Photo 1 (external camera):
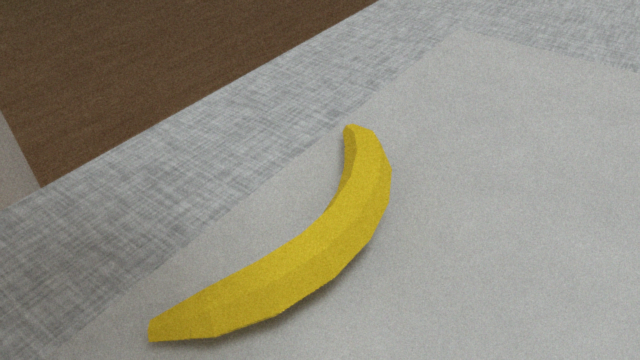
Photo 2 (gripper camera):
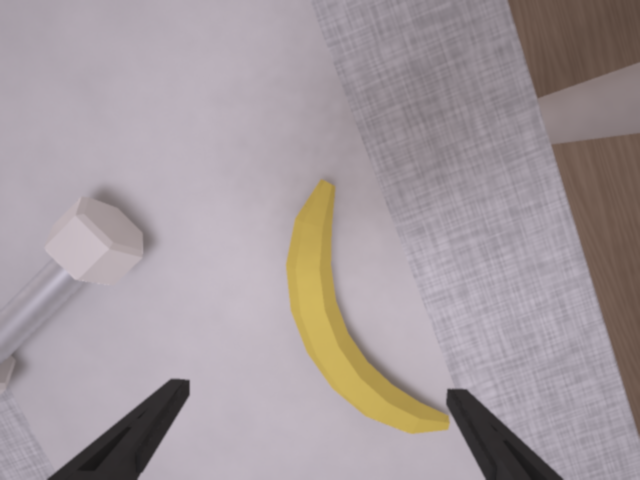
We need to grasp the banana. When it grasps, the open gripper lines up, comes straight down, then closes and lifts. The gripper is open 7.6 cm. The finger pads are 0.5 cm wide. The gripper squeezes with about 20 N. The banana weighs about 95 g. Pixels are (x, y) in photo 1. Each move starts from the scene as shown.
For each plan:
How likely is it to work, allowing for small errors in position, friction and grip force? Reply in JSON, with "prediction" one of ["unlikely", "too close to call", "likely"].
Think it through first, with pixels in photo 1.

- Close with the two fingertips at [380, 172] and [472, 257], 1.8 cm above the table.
Way in: a finger hits the banana at [378, 163].
Answer: {"prediction": "unlikely"}

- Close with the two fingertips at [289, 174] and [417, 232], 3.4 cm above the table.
Way in: clear.
Between the pads: nothing. They close 0.7 cm short of it.
Answer: {"prediction": "unlikely"}

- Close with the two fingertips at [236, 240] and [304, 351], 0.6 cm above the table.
Way in: clear.
The fingers overlap it by 2.0 cm from their tips.
Width at the pads: 2.9 cm
Once gripped, the pads press on it head-on.
Weight: about 95 g
Center of mass: [325, 221], 5.3 cm horizontally from the middle of where it's gripped
The pads can hold that.
Answer: {"prediction": "likely"}

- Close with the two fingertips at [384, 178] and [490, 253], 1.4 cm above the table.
Way in: a finger hits the banana at [380, 161].
Answer: {"prediction": "unlikely"}

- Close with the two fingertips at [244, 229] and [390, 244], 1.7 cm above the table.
Way in: clear.
The fingers overlap it by 0.9 cm from their tips.
They meet a corner or a slope.
That's too steep for friction to hold.
Answer: {"prediction": "unlikely"}
